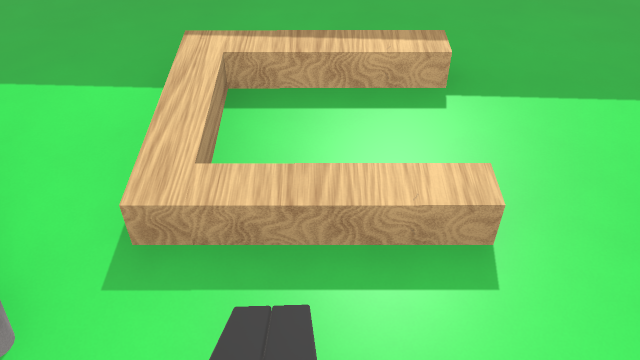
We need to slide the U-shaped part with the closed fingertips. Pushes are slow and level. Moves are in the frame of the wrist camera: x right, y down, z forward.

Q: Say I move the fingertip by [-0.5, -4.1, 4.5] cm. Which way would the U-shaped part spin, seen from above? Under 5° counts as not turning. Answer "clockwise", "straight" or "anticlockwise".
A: straight
